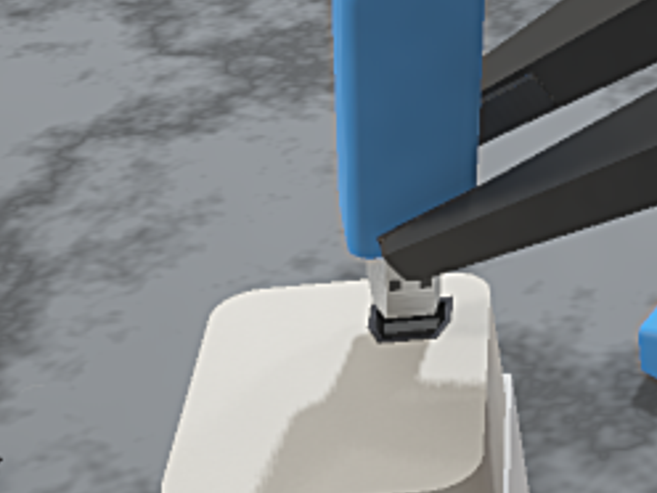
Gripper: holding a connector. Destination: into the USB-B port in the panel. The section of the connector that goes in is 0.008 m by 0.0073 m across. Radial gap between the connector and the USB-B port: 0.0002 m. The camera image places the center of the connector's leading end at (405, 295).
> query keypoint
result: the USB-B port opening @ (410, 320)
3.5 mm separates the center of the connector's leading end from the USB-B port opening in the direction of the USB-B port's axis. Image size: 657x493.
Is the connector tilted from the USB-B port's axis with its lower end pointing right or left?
left
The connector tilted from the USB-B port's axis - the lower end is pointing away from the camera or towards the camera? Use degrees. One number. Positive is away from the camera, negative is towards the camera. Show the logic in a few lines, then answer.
If it were straight, the connector would be seen about 60° from end-on
It's seen about 43° from end-on
Its top leans 60 - 43 = 17° towards the camera, so its lower end points away from the camera
So: +17
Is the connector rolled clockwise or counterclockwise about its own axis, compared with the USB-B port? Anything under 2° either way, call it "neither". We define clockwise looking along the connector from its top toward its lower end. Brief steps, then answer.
Across its lower end, its midline runs from (371, 298) to (439, 292)
Matched to the USB-B port, that would run from (371, 293) to (439, 296)
So it's rolled about 11° counterclockwise
So: counterclockwise
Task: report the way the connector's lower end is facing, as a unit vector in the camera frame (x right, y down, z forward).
[-0.15, 0.64, 0.75]
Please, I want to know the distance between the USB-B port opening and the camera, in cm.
21.5 cm
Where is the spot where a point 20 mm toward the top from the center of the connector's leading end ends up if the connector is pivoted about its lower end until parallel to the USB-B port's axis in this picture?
(377, 143)
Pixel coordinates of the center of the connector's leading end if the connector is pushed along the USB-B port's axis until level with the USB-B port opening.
(410, 320)
